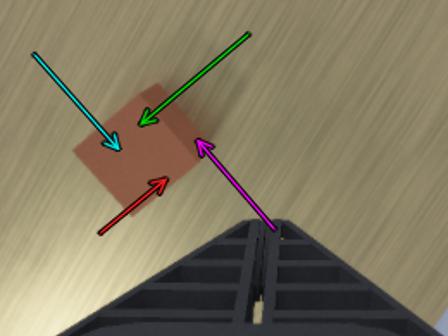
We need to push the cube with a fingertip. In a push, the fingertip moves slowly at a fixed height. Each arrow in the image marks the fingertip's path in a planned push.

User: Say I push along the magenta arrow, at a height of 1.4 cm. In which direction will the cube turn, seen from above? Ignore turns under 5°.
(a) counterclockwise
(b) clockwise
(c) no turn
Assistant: a
